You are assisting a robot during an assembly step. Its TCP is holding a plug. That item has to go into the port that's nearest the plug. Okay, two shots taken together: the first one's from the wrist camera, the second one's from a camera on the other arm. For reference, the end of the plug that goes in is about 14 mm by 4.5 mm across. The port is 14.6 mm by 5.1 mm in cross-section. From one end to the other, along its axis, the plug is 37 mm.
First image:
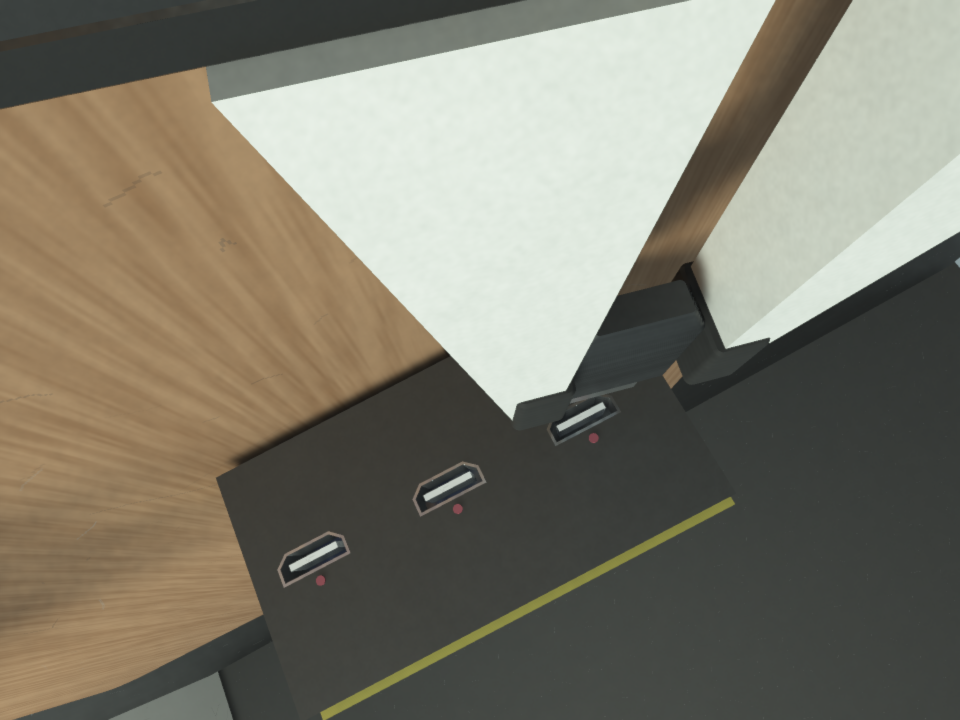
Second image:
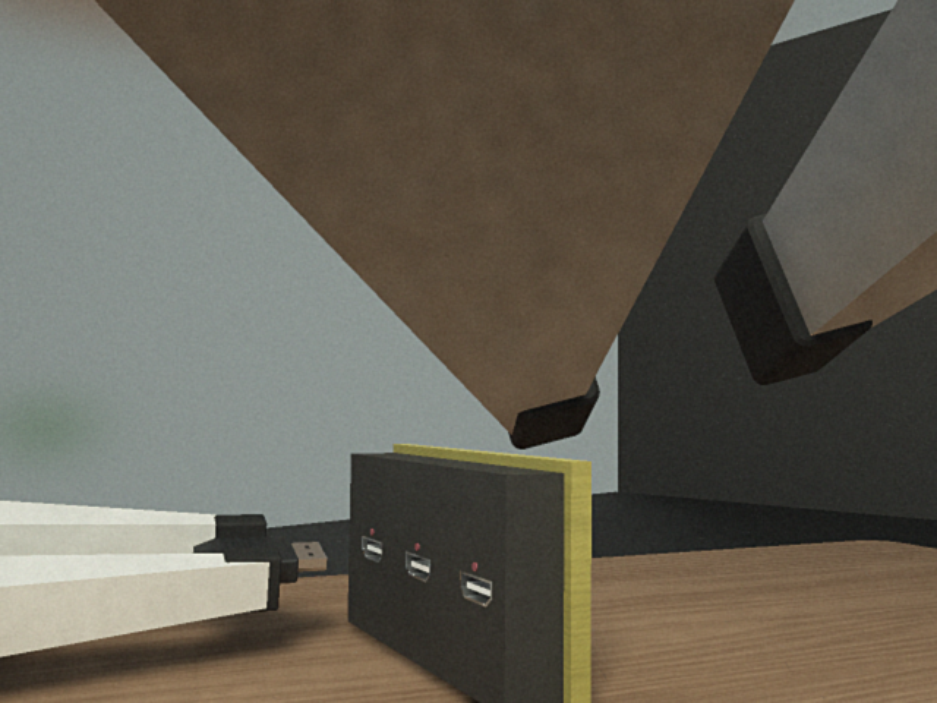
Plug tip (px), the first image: (595, 385)
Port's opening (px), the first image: (581, 416)
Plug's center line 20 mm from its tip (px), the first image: (615, 349)
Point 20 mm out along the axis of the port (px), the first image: (584, 395)
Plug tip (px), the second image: (322, 557)
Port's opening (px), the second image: (372, 549)
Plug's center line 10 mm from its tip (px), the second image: (289, 558)
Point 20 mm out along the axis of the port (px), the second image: (309, 554)
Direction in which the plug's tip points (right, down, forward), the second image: [0.93, 0.04, 0.36]
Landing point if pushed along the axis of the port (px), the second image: (367, 553)
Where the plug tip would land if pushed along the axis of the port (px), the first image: (591, 401)
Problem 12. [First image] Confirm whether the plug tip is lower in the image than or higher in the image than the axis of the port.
Higher
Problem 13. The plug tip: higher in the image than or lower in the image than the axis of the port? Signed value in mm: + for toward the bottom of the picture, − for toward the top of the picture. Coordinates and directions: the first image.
-3.2
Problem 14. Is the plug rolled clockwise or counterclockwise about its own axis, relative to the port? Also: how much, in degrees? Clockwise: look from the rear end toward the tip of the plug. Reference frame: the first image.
11° clockwise
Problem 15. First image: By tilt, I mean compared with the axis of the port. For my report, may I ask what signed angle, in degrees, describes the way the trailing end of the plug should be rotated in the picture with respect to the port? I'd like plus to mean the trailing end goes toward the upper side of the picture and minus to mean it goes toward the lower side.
-3°
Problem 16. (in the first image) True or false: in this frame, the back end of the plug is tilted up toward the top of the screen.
True
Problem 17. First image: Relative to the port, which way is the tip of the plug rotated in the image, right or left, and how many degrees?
Left, 7 degrees
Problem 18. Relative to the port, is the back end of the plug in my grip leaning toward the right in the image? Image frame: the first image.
Yes
